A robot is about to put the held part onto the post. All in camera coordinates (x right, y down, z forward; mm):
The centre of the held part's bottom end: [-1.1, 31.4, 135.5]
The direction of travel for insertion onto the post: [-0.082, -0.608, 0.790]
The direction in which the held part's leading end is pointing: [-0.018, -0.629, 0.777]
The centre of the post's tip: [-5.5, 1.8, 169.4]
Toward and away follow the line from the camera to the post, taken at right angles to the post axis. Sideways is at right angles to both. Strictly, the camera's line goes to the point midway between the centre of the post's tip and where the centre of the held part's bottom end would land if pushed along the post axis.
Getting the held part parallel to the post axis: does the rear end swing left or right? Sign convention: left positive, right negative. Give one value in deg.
-4
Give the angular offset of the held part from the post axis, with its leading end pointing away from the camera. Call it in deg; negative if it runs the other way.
-1
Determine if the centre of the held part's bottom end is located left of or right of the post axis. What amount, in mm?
right, 0.6 mm
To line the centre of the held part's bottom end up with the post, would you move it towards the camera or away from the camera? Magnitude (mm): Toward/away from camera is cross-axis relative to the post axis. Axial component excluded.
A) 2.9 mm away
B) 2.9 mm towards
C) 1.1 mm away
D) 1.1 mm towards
B
